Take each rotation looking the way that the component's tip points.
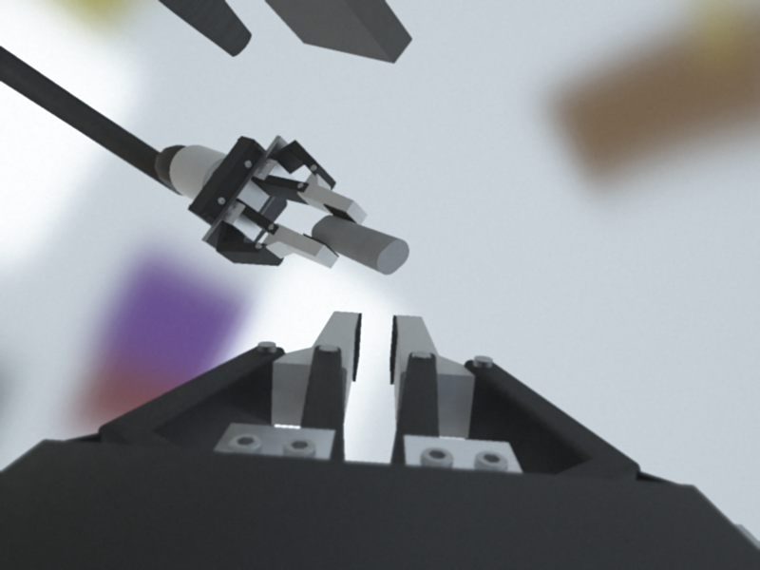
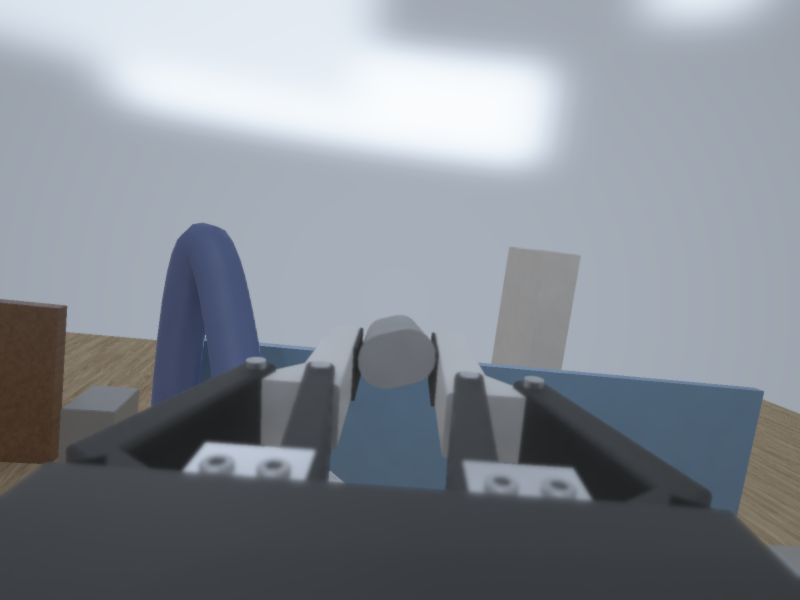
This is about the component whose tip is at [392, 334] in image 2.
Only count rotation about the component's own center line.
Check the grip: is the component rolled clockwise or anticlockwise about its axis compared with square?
Anticlockwise
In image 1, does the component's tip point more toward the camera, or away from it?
Toward
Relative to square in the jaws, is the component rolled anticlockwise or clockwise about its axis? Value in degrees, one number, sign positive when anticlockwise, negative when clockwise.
16.2
